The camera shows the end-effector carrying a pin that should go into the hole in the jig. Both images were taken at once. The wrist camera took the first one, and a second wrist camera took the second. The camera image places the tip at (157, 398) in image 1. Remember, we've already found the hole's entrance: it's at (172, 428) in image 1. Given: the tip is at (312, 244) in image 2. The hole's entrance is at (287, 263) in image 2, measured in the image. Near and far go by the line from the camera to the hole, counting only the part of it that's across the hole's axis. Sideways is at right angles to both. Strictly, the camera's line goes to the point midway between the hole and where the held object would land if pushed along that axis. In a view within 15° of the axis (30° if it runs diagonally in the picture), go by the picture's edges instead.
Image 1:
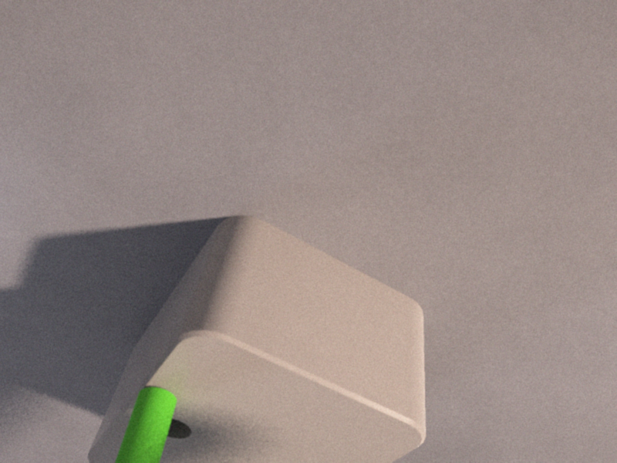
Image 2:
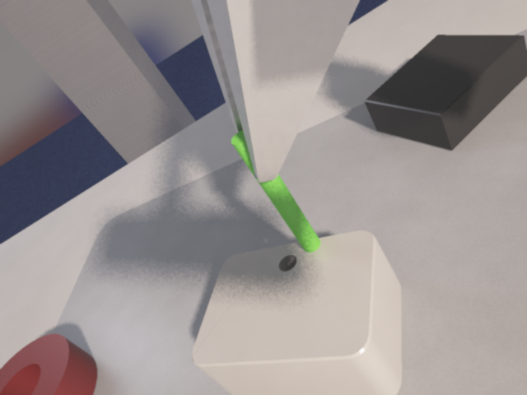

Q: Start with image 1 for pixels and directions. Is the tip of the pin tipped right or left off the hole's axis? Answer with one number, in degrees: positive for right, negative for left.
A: -2.6
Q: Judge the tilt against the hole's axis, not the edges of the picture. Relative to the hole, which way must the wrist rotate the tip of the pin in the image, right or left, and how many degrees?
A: Right, 2.6 degrees
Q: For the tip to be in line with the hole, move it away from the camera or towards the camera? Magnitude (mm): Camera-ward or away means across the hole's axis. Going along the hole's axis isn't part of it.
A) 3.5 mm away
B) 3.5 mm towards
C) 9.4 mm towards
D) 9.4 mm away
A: D
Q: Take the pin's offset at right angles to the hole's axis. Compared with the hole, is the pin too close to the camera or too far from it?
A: Too close
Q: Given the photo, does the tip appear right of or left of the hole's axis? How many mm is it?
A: 4.1 mm left
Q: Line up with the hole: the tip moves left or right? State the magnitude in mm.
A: 4.1 mm right
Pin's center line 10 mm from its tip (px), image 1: (139, 455)
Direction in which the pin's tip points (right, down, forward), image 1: [0.08, -0.66, 0.75]
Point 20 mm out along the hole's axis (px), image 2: (258, 224)
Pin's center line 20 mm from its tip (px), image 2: (286, 206)
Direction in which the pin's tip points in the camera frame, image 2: [0.44, 0.66, 0.60]
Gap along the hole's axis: 0.3 mm
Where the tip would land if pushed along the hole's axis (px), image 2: (312, 245)
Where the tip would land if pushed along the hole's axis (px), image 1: (158, 396)
